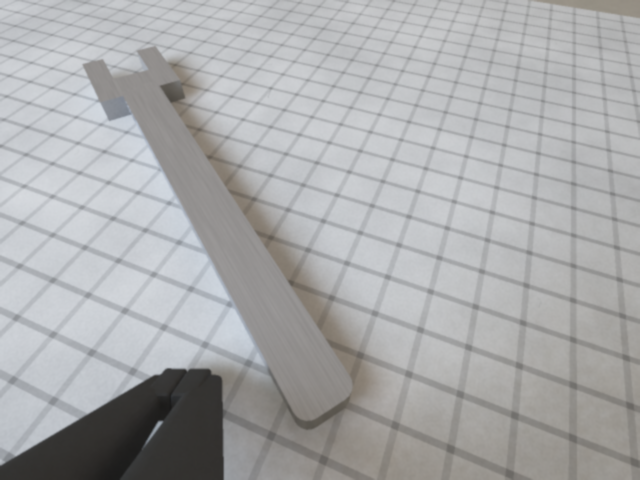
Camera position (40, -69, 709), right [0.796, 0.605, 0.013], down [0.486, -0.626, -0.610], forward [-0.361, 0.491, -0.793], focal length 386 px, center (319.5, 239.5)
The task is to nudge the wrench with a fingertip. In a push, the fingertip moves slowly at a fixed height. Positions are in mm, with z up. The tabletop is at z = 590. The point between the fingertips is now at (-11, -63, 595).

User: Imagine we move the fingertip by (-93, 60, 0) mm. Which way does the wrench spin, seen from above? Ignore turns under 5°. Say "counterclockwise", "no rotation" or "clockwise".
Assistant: no rotation
